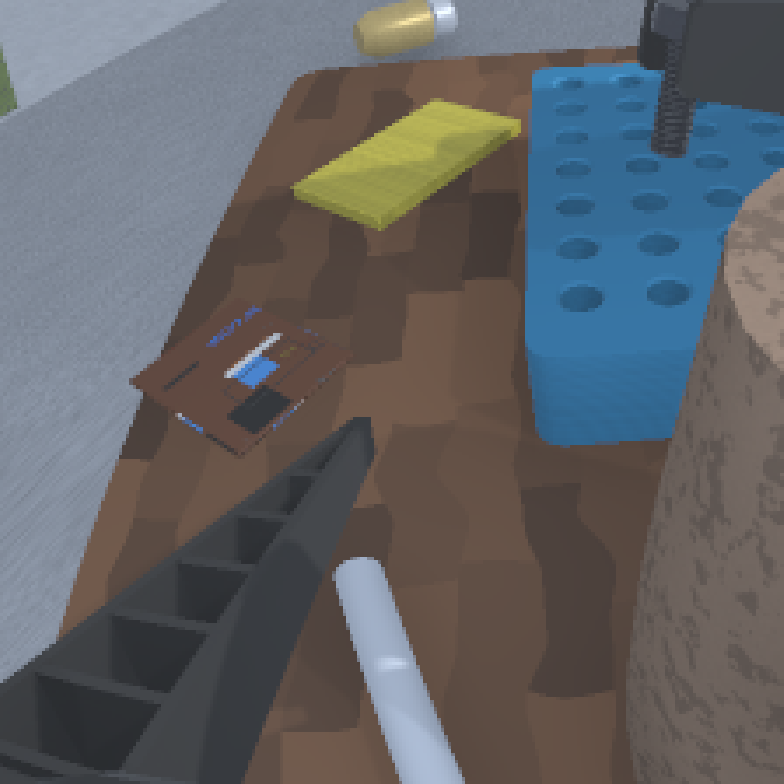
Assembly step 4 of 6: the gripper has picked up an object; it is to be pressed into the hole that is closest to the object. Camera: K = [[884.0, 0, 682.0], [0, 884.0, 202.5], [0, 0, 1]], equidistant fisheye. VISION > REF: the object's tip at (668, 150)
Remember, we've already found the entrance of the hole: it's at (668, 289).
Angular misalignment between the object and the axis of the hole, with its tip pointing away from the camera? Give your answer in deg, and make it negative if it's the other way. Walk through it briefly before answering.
If it were straight, the object would be seen about 62° from end-on
It's seen about 71° from end-on
Its upper end leans 71 - 62 = 9° farther from the camera, so its tip points closer to the camera
Final answer: -9

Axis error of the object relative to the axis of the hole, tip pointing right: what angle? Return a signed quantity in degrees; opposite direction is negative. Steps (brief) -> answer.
Tip at (668, 150)
10 mm back along its center line: (677, 103)
If it were straight, that would be at (668, 105)
The difference has a component of 8.5 px right
At about 5.12 px/mm, that's 8.5 / 5.12 = 1.7 mm
Its upper end leans asin(1.7 / 10) = 10° that way, so its tip points left
Final answer: -10

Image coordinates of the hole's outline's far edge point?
(668, 277)

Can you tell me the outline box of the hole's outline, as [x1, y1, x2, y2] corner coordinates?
[646, 277, 690, 303]

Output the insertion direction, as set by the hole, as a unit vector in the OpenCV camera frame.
[-0.01, 0.85, 0.52]

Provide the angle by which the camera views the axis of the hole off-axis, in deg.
53

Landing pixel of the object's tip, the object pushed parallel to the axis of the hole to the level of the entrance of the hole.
(667, 288)

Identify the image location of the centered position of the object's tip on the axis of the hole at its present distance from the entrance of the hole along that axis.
(669, 152)
